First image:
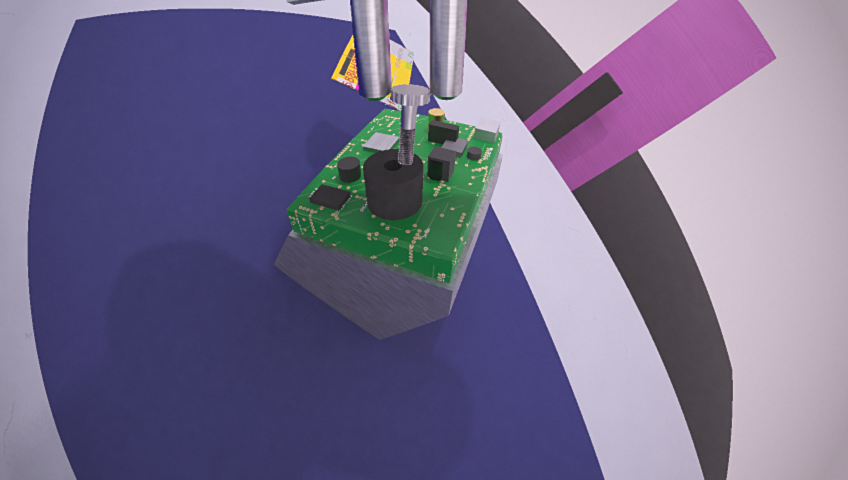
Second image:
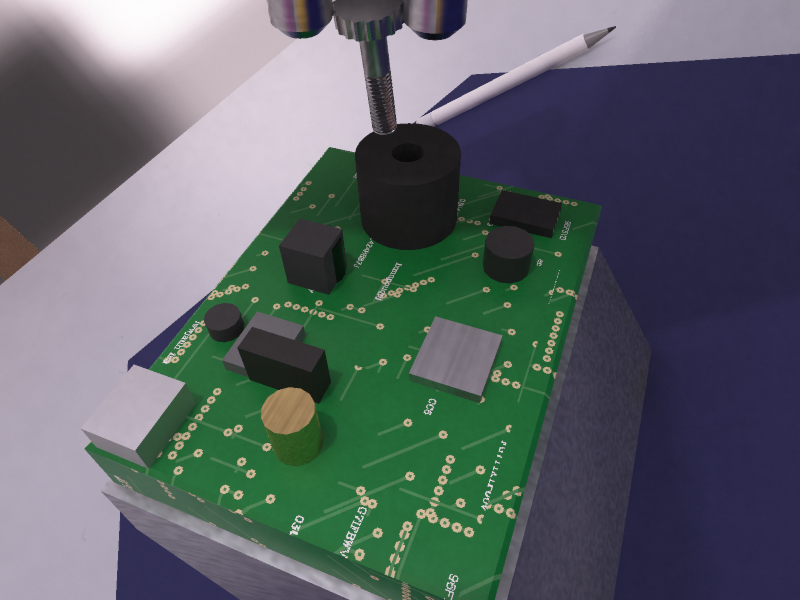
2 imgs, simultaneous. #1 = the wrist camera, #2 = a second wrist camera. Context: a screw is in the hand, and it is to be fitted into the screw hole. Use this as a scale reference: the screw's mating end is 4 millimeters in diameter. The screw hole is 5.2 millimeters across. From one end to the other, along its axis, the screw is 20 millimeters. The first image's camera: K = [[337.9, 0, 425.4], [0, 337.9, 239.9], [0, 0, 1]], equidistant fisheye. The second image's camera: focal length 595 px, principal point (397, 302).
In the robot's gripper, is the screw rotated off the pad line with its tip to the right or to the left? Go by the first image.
left
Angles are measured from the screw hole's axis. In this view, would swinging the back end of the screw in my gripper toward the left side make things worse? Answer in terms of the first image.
No
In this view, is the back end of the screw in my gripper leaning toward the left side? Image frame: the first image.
No
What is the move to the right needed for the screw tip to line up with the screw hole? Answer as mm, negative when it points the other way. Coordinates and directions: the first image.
-3.4
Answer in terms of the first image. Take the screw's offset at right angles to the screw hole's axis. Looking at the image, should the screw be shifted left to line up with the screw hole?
Yes
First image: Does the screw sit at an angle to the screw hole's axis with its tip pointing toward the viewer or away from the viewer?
toward
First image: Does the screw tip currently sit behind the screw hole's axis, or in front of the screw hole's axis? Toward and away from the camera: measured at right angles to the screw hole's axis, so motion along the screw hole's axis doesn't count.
in front
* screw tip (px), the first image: (405, 162)
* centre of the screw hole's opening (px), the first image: (393, 165)
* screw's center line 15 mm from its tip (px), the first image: (409, 109)
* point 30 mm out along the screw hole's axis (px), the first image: (389, 62)
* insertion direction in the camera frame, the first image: [-0.03, 0.66, 0.75]
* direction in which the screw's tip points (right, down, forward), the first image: [-0.09, 0.74, 0.67]
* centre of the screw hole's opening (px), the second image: (407, 152)
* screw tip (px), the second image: (384, 127)
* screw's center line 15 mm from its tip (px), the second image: (373, 39)
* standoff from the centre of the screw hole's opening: 3.0 mm
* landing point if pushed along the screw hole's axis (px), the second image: (385, 143)
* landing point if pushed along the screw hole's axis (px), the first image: (405, 170)
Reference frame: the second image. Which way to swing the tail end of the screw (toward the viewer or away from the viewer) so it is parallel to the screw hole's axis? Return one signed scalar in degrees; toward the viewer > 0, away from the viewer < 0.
-6
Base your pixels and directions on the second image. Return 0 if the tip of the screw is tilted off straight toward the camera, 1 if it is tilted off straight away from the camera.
1
